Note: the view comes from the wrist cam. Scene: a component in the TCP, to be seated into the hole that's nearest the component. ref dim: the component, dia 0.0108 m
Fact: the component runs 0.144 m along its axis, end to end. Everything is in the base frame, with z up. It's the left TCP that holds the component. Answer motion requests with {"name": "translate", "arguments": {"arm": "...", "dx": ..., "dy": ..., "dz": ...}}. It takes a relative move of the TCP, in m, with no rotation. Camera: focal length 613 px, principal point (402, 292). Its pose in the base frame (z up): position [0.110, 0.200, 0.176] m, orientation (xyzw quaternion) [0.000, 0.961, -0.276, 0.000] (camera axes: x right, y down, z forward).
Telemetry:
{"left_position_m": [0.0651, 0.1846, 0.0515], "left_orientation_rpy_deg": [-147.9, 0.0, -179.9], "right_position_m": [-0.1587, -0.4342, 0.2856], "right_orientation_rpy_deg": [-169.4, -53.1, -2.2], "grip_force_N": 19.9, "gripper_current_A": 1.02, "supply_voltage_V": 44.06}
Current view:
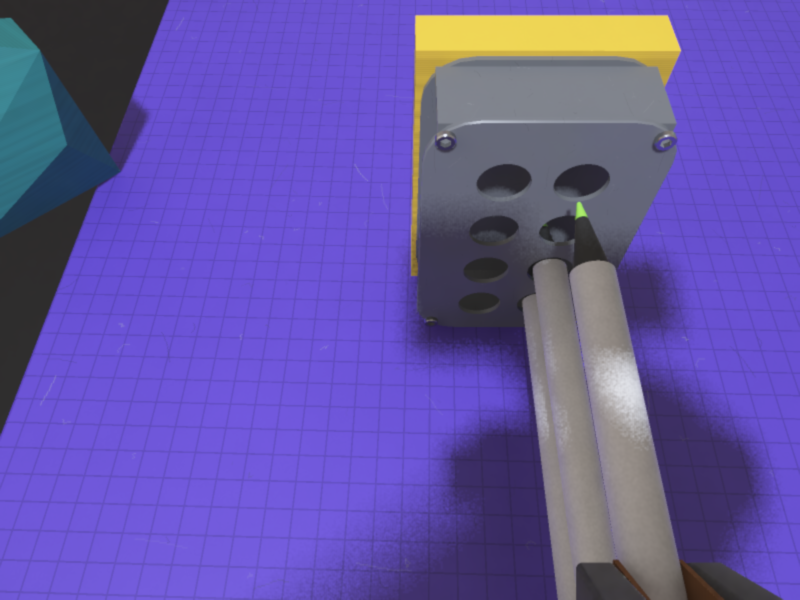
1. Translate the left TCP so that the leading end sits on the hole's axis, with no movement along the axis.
{"name": "translate", "arguments": {"arm": "left", "dx": -0.0024, "dy": 0.0000, "dz": -0.0017}}
